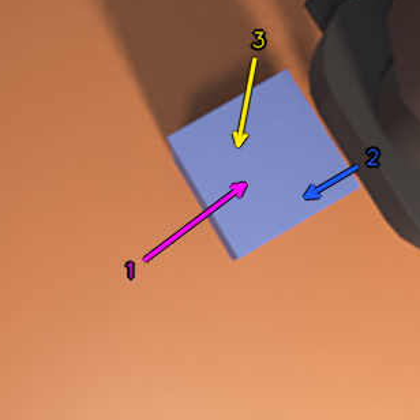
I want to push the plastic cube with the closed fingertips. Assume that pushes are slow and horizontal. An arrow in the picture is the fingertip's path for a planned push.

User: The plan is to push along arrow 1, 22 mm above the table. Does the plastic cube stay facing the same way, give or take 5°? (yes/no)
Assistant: yes
